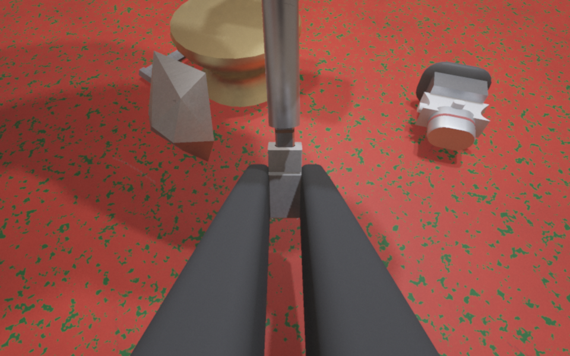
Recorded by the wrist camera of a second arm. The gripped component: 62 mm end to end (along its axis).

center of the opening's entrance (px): (285, 145)
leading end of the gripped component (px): (285, 146)
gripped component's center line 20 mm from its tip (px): (282, 66)
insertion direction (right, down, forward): [0.00, 0.87, 0.49]
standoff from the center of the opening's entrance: 2.6 mm
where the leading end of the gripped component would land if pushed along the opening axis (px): (285, 155)

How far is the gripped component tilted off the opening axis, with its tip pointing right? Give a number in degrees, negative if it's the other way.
2

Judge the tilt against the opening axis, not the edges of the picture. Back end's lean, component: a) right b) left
b

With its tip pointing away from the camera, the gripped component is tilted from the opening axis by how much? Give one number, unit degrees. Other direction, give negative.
-1

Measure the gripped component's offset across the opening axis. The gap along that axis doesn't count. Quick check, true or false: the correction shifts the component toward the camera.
False

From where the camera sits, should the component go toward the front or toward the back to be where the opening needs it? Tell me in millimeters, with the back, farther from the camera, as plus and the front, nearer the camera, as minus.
+6.1 mm
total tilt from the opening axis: 2°
